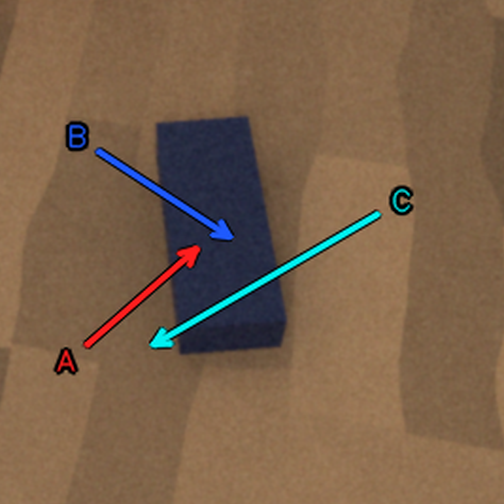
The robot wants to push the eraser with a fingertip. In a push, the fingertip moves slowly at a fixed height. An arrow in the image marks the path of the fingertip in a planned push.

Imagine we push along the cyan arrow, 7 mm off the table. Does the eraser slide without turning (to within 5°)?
No.
